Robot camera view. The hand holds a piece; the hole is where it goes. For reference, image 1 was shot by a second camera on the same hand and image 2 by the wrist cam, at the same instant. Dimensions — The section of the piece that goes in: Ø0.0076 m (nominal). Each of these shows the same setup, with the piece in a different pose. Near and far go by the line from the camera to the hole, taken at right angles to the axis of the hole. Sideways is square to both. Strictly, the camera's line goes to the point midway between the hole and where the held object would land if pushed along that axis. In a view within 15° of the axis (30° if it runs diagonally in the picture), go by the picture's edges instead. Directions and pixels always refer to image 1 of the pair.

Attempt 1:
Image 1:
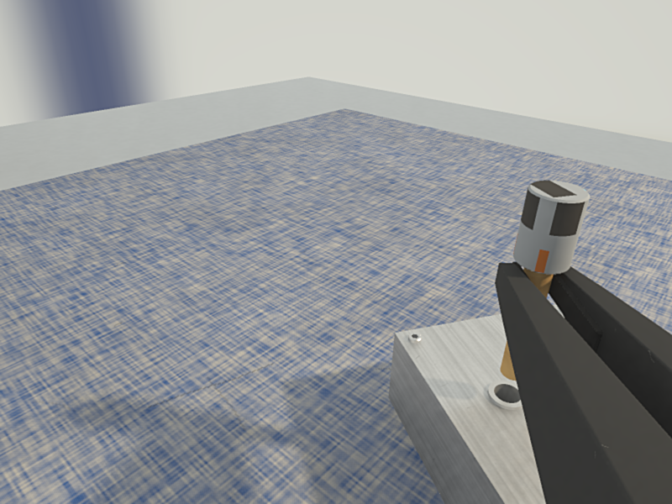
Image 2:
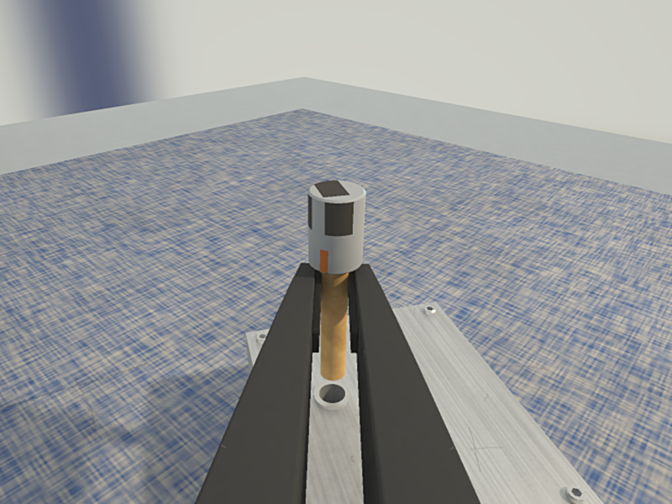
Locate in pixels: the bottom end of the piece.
(512,373)

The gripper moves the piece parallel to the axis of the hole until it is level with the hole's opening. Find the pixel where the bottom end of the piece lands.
(507,393)

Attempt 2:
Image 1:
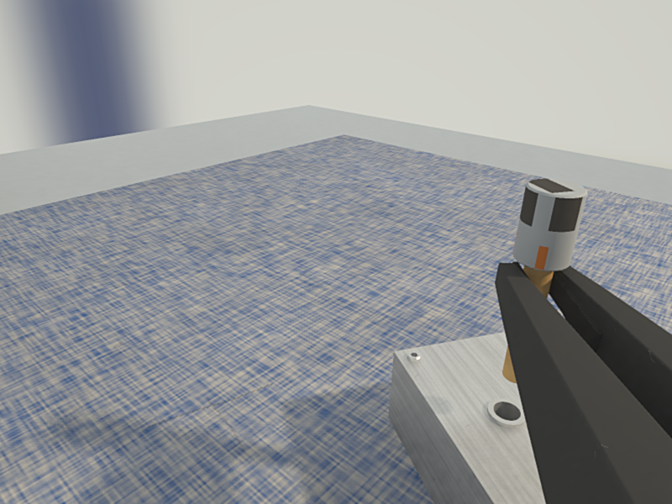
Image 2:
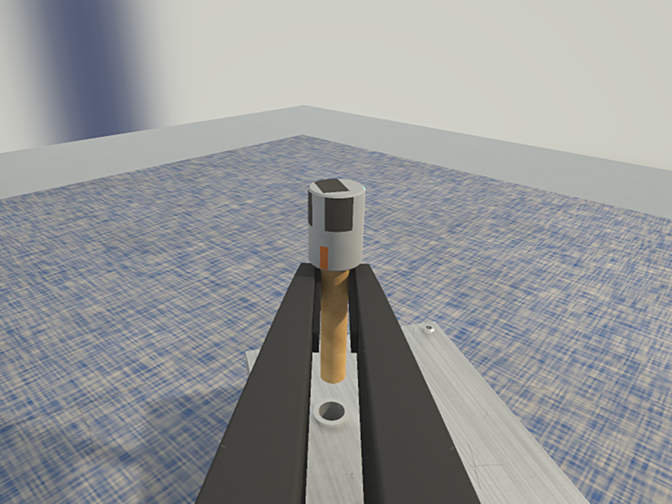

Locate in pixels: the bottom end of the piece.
(515,376)

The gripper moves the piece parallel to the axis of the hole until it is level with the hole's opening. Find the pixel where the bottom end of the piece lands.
(507,410)

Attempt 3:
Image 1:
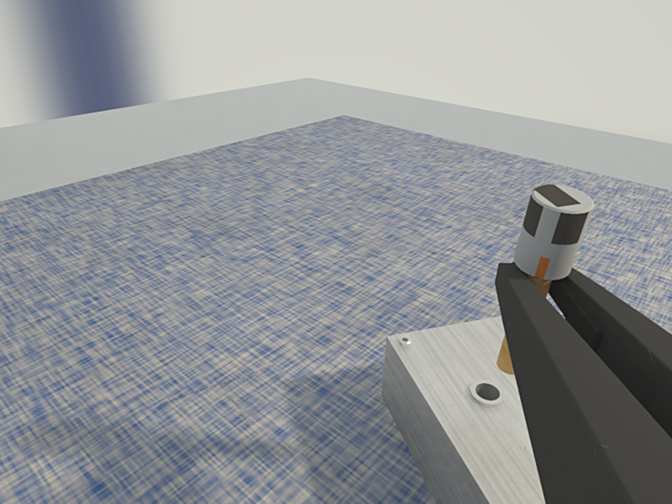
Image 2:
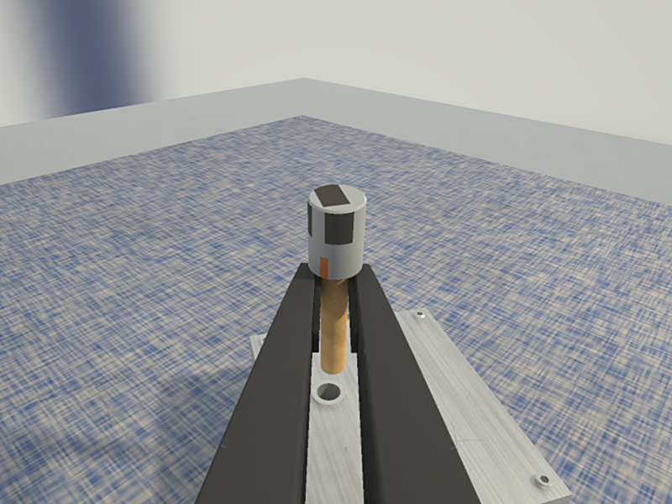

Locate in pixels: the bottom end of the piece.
(508,366)

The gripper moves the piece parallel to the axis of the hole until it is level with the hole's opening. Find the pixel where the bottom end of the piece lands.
(497,411)

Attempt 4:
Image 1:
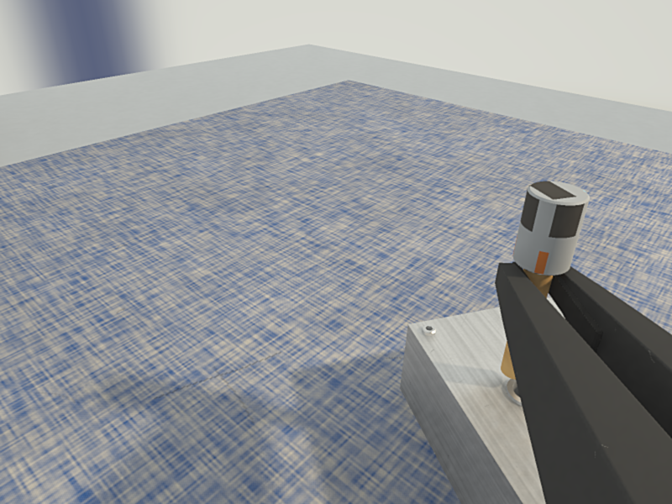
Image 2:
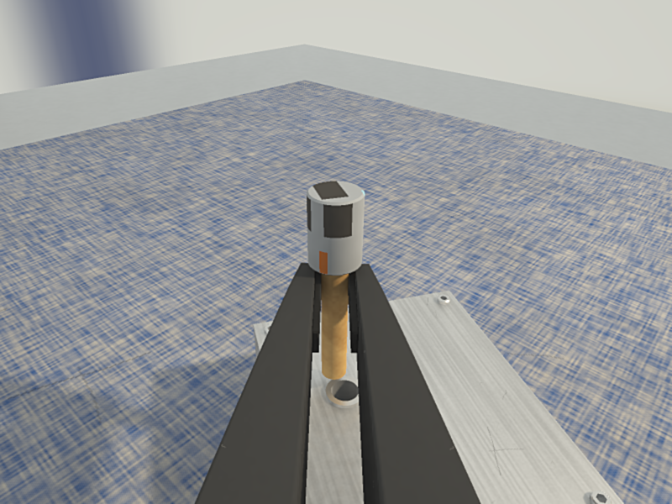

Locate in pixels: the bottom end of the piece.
(513,371)

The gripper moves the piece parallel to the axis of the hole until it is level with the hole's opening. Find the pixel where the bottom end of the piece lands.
(511,378)

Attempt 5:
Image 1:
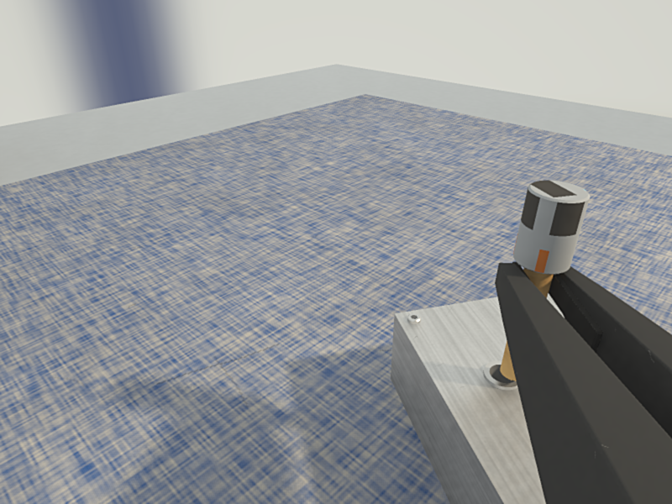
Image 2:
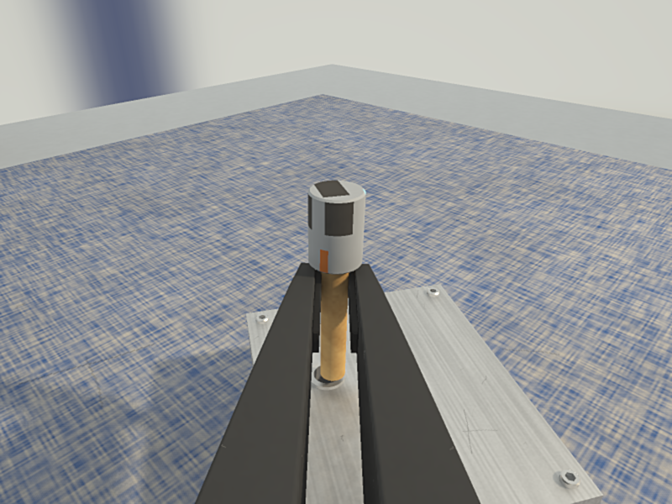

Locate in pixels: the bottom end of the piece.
(512,373)

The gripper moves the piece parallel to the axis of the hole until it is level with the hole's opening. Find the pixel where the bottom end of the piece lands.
(511,379)
